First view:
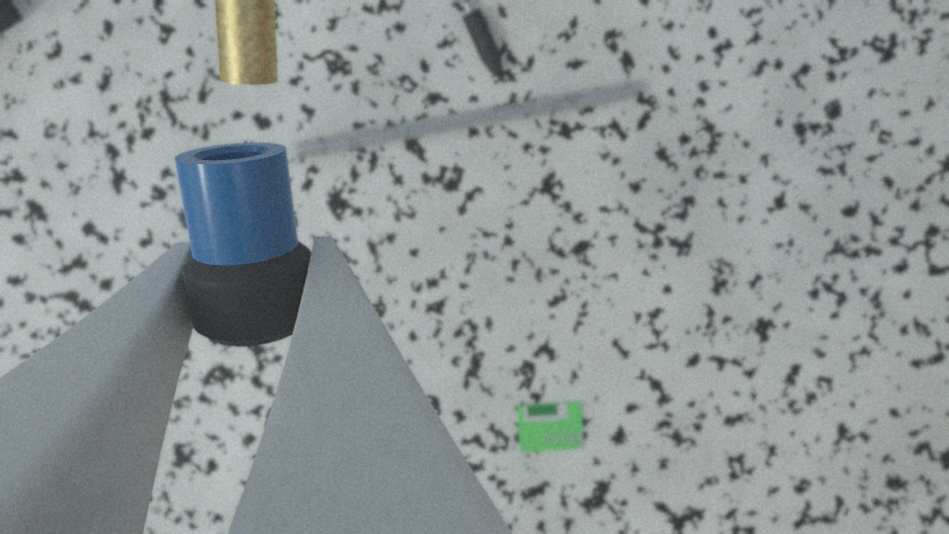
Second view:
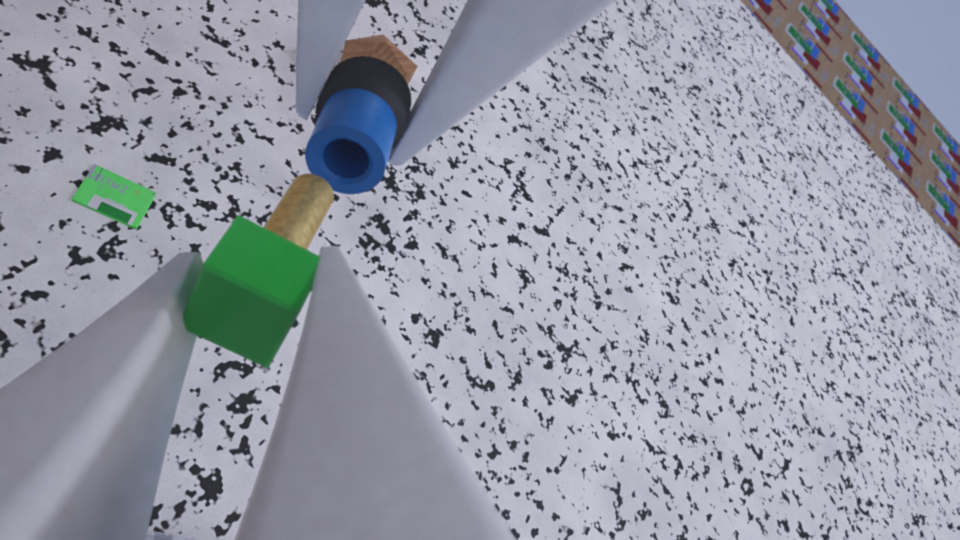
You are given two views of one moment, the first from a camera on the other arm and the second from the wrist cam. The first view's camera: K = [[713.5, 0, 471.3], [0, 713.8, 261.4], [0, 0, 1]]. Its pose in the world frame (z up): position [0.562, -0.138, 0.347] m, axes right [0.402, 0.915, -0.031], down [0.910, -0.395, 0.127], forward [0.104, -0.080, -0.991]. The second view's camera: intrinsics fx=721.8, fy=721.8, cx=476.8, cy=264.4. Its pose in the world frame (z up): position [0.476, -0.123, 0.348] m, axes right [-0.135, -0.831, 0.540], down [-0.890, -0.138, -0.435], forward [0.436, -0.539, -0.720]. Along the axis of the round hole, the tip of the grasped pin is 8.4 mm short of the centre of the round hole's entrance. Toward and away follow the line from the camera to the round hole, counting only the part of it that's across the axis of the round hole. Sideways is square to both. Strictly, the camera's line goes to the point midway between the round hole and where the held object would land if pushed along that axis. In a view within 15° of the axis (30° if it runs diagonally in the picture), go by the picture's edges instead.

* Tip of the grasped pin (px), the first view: (249, 81)
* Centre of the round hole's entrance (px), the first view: (231, 152)
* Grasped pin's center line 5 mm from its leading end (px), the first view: (247, 39)
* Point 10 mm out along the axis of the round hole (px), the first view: (218, 70)
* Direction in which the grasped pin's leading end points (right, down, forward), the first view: [-0.06, 0.93, 0.36]
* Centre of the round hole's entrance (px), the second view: (345, 161)
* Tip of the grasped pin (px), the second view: (312, 192)
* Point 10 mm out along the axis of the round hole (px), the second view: (332, 196)
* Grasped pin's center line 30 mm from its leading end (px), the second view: (238, 317)
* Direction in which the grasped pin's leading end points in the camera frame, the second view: [0.13, -0.60, 0.79]
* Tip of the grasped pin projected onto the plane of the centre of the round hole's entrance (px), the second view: (324, 163)
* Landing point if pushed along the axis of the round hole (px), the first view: (258, 147)

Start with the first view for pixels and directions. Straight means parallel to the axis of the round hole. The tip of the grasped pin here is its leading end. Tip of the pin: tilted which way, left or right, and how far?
5.0° to the left

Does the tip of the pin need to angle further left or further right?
Further right

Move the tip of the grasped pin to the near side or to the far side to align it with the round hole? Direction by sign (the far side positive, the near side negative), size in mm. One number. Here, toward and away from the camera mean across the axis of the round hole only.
-1.5

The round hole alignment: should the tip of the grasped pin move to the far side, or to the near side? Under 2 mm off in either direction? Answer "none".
none

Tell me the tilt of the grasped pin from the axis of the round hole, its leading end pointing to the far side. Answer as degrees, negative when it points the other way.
+2.3

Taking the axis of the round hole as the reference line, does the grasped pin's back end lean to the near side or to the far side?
Near side

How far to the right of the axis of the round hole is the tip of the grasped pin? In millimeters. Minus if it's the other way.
+3.4

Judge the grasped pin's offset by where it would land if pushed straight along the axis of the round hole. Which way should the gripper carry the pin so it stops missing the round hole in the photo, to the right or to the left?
It should carry it to the left.

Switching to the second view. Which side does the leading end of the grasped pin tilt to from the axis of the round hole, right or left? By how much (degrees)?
Right, 5.3°

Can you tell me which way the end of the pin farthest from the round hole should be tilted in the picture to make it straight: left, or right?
Right
